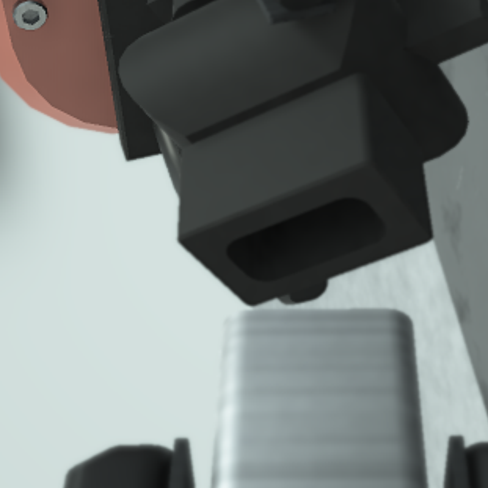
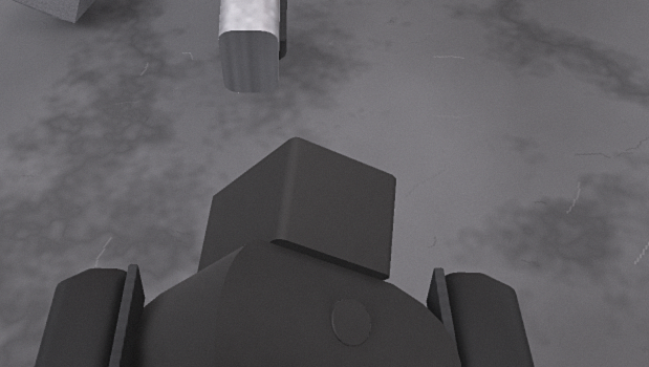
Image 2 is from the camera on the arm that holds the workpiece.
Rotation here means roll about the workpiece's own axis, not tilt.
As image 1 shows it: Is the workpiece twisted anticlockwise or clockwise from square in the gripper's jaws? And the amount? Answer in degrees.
anticlockwise, 29 degrees
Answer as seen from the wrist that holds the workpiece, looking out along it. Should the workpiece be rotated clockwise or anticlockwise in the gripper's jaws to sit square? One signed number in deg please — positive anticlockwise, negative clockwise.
29
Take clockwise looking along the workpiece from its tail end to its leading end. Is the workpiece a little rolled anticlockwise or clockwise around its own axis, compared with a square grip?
clockwise
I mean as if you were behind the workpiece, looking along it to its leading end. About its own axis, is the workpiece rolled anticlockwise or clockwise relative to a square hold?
clockwise
